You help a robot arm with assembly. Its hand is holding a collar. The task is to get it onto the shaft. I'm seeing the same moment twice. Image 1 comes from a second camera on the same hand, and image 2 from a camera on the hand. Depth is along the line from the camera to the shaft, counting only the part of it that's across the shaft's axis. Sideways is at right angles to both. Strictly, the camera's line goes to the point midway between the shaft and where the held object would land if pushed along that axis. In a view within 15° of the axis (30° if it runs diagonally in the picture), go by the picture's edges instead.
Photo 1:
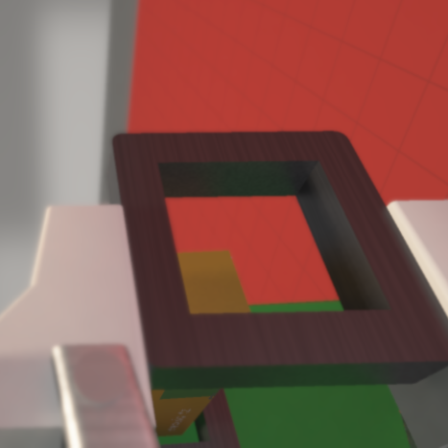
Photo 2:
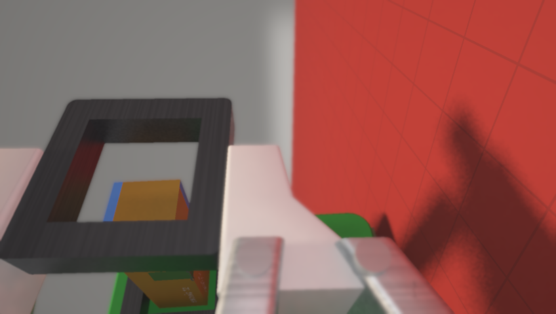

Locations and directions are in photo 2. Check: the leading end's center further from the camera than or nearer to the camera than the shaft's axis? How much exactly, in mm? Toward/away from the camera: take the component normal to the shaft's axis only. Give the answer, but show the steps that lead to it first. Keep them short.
Photo 2: leading end at (146, 186), shaft at (141, 209)
Photo 1: leading end at (241, 261), shaft at (193, 294)
Let g be the gap along the axis, d the offset away from photo 2's camera, and s the offset to the right in photo 2
s ≈ 2.9 mm
In photo 2 it looks 3.2 mm out along the axis: 0.58 g + 0.81 d - 0.03 s = 3.2
In photo 1 it looks 3.4 mm across the axis (right is positive): -0.93 d + 0.37 s = 3.4
Solving: g = 9.2 mm, d = -2.5 mm
Answer: nearer, 2.5 mm
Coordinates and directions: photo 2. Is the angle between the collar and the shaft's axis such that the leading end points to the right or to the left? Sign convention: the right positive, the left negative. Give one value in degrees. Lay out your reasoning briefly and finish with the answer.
Leading end at (146, 186)
10 mm back along its center line: (127, 154)
If it were straight, that would be at (128, 153)
The difference has a component of 1.2 px to the left
At about 6.57 px/mm, that's 1.2 / 6.57 = 0.2 mm
Its back end leans asin(0.2 / 10) = 1° that way, so its leading end points to the right
Answer: 1
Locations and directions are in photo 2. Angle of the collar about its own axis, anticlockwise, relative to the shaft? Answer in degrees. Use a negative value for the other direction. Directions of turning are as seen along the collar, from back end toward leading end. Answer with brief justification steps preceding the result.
Across its leading end, its midline runs from (59, 188) to (231, 185)
Matched to the shaft, that would run from (58, 190) to (231, 182)
So it's rolled about 2° clockwise
Answer: -2
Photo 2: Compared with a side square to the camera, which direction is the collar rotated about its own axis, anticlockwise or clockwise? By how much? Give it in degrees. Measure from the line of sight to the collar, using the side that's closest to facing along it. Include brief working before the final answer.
Across its leading end, its midline runs from (59, 188) to (231, 185)
Square to the camera, that would run from (56, 233) to (220, 147)
So it's rolled about 35° clockwise
Answer: clockwise, 35 deg
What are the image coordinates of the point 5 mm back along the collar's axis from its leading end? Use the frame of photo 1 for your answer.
(254, 239)
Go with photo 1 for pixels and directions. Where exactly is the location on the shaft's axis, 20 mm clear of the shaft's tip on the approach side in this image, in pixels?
(237, 205)
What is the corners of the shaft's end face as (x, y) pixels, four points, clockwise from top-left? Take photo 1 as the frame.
(134, 254), (228, 250), (260, 340), (153, 346)
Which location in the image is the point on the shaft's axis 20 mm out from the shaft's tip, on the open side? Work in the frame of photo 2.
(103, 148)
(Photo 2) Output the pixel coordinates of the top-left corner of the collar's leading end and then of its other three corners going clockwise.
(86, 124), (235, 122), (226, 270), (22, 275)
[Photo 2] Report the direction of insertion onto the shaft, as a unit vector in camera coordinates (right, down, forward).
[-0.01, 0.62, 0.78]
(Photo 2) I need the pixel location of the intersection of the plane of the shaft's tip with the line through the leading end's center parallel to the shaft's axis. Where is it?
(159, 210)
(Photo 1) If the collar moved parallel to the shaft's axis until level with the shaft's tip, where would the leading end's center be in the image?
(220, 296)
